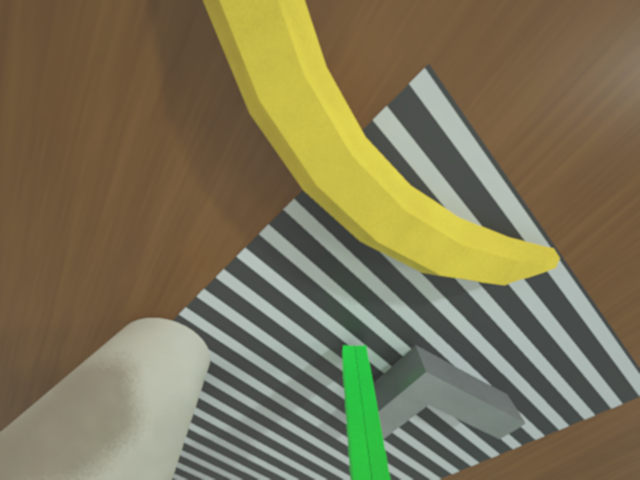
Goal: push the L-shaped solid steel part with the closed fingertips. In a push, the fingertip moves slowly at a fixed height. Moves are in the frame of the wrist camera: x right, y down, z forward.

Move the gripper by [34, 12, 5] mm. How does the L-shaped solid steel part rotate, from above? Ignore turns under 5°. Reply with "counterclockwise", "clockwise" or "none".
clockwise
